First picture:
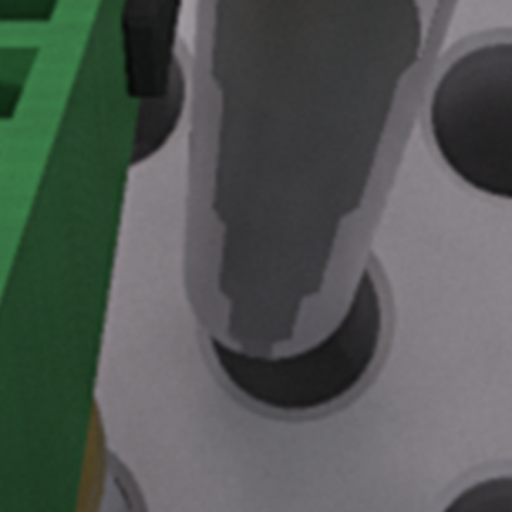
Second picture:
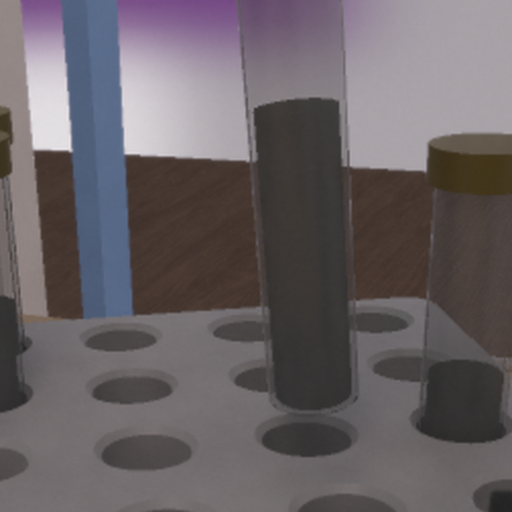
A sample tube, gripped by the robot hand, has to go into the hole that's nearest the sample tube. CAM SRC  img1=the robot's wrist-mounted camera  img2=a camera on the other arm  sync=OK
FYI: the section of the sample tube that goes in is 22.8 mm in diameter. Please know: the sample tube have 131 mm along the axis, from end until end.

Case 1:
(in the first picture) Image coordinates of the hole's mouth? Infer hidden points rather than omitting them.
[295, 314]
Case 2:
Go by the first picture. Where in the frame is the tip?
[269, 269]
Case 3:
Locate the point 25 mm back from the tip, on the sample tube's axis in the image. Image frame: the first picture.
[283, 203]
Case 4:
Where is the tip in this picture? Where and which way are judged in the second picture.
[313, 399]
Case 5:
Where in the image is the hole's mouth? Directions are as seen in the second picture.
[306, 434]
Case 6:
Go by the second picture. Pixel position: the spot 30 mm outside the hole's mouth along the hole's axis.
[308, 325]
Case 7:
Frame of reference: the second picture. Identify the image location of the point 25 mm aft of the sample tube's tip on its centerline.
[308, 306]
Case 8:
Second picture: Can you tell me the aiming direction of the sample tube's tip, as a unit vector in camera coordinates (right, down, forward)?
[0.11, 0.89, 0.45]
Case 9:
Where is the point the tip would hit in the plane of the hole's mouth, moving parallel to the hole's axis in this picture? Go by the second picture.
[312, 440]
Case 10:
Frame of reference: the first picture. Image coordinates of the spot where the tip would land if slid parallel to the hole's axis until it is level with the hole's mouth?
[269, 292]
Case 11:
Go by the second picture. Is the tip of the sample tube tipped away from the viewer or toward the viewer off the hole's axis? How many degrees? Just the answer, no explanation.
1 deg away
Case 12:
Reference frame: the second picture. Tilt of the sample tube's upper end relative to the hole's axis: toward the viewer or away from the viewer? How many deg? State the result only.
1 deg toward
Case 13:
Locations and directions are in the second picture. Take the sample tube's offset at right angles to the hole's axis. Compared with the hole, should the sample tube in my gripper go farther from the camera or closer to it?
It should go farther from the camera.
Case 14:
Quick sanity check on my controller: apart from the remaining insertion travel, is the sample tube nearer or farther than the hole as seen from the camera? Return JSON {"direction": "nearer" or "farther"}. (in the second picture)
{"direction": "nearer"}
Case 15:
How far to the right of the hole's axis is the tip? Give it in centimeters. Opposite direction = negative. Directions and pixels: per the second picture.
0.2
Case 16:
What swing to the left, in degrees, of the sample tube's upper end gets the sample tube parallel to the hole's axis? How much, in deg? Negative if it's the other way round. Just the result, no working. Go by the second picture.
-5
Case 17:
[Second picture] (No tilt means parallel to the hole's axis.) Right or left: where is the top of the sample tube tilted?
left
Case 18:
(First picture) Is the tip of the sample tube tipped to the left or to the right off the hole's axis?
left
